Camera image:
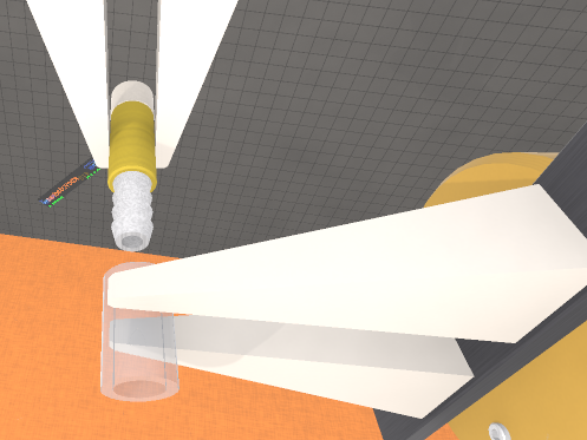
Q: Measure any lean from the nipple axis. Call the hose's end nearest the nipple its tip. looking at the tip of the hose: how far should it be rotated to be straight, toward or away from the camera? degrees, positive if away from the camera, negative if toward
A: +2°

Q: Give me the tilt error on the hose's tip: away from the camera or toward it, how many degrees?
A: Toward the camera, 2°

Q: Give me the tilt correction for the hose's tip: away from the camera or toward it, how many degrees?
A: Away from the camera, 2°

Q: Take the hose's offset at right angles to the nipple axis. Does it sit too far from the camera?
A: Yes.

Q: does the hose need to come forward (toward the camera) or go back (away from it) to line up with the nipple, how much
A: forward, 4.7 mm

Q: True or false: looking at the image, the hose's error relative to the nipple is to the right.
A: True
